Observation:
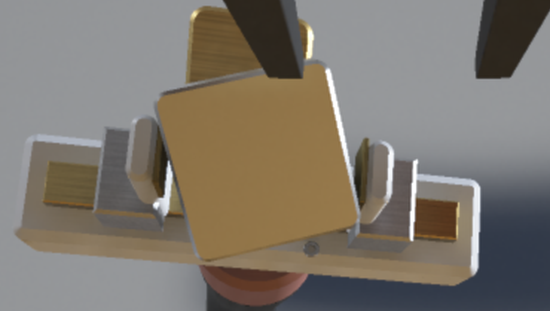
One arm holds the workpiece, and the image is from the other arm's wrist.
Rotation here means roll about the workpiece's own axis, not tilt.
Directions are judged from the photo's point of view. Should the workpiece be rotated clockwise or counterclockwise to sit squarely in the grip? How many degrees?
19 degrees clockwise
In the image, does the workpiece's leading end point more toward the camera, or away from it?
Toward
